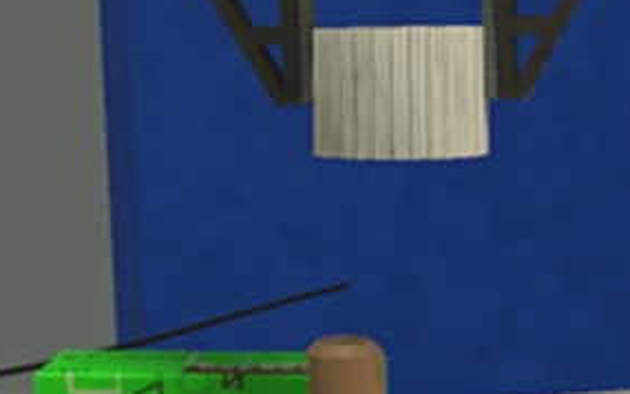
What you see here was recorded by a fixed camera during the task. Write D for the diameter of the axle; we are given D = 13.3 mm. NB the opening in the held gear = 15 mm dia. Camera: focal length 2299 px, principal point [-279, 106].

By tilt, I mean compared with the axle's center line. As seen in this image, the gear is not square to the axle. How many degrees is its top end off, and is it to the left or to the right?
2 degrees, to the right
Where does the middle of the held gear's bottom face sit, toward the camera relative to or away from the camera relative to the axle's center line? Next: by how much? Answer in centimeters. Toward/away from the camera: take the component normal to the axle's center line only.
toward, 1.0 cm
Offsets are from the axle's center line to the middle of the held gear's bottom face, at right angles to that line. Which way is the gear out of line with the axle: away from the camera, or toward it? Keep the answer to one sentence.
It is out of line toward the camera.
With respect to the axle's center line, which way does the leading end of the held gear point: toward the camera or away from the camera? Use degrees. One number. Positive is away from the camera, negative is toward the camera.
-3
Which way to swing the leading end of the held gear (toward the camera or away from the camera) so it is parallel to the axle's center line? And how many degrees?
away, 3°
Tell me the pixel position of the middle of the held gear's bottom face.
[399, 153]
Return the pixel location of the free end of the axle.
[344, 340]
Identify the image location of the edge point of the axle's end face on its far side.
[344, 335]
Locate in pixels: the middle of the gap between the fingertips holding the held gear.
[400, 100]
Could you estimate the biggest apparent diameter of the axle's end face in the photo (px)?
52 px
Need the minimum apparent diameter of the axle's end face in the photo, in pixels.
9 px
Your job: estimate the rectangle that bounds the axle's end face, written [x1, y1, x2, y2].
[318, 335, 370, 345]
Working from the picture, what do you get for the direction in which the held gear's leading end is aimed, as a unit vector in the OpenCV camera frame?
[0.02, 1.00, 0.04]
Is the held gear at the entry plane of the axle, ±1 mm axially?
no
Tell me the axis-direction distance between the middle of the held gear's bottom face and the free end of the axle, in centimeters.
3.5 cm
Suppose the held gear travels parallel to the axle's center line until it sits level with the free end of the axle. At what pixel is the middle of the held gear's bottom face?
[408, 350]
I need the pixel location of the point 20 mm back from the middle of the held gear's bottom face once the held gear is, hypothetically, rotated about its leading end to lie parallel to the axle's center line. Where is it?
[395, 39]
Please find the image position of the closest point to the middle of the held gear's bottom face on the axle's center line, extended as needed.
[335, 149]
